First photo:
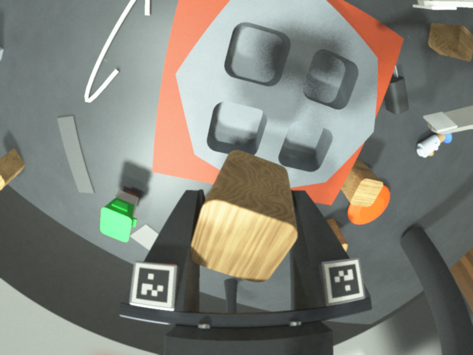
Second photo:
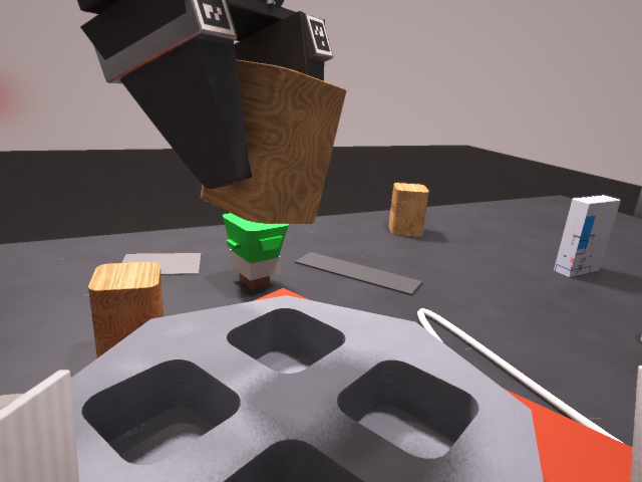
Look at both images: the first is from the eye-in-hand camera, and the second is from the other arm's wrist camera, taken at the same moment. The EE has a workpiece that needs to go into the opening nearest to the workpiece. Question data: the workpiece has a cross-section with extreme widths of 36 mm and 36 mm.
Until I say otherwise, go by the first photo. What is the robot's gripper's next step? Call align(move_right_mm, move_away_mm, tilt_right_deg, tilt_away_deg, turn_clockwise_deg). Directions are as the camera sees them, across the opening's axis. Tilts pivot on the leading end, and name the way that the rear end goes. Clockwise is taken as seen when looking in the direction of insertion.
align(-4.0, -12.9, 9, 8, -4)
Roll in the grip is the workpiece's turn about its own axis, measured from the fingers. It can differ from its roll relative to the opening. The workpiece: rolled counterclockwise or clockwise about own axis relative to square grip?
clockwise
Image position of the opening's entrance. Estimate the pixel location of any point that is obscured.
(236, 130)
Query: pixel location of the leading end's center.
(250, 185)
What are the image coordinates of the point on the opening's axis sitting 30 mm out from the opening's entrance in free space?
(238, 146)
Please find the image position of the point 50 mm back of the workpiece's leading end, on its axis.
(239, 245)
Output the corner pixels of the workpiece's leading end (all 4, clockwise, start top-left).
(230, 146), (291, 169), (267, 218), (212, 199)
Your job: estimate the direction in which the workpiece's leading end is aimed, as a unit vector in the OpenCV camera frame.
[0.13, -0.43, 0.89]
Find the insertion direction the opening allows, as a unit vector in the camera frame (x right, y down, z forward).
[-0.04, -0.53, 0.84]
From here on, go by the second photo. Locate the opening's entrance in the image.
(286, 336)
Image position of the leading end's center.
(258, 210)
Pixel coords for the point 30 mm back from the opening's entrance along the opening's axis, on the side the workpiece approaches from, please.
(289, 274)
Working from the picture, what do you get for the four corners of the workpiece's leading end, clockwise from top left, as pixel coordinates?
(193, 195), (263, 199), (321, 224), (251, 223)
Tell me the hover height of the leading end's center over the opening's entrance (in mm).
57 mm
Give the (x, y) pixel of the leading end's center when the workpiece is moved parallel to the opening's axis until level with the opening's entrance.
(255, 335)
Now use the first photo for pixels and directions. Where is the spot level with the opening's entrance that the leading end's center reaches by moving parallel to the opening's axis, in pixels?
(243, 145)
